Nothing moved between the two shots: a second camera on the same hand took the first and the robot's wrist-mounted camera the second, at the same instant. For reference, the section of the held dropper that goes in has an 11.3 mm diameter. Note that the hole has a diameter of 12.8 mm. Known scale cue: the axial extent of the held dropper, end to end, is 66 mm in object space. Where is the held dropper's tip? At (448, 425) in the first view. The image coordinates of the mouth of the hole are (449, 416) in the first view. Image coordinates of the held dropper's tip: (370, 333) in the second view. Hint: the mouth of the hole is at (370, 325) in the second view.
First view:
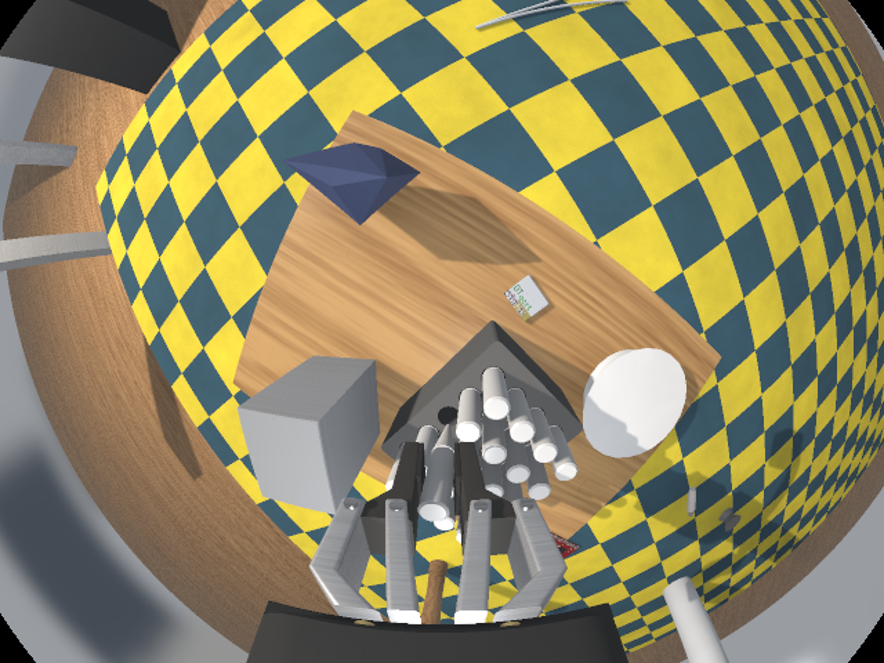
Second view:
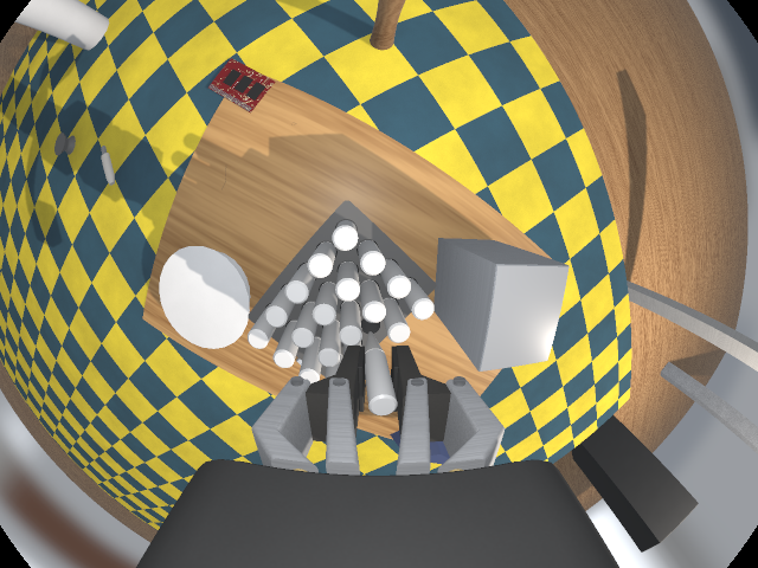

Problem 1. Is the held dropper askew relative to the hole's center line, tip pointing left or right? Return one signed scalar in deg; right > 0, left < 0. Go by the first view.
0.0
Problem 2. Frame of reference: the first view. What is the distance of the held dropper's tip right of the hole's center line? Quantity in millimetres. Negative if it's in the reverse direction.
1
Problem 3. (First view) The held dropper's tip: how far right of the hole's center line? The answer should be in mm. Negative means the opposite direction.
1
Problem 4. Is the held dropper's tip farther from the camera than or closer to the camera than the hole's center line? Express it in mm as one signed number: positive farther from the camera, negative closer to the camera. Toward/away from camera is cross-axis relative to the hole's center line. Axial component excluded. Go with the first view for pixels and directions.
0
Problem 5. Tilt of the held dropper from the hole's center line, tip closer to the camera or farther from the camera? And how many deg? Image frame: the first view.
Farther, 0.1 degrees
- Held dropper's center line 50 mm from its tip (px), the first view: (437, 486)
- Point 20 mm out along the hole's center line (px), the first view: (445, 435)
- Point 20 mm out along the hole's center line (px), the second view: (372, 340)
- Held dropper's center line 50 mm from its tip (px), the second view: (379, 383)
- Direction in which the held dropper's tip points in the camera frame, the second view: [-0.10, -0.29, 0.95]
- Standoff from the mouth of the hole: 11 mm
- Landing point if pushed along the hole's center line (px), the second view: (369, 325)
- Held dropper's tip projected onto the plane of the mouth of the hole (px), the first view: (450, 416)
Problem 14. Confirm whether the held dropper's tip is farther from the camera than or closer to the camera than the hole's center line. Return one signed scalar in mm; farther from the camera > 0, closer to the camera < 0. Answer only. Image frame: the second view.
0
